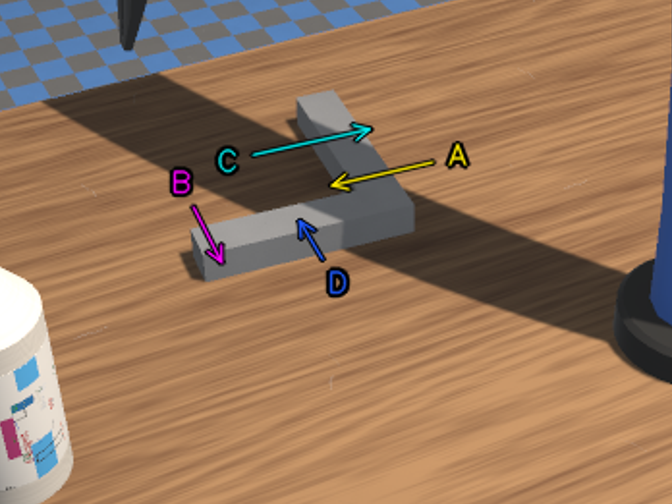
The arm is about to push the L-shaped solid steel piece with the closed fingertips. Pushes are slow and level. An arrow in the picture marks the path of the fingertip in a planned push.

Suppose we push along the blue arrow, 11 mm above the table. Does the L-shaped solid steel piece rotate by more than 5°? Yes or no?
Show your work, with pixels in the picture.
The push goes from [322, 259] to [299, 221].
In the picture, it goes mostly up.
The center of mass is at [323, 192].
The push's line passes left of the center of mass.
Pushing up, left of the center of mass, turns it clockwise.
Answer: Yes
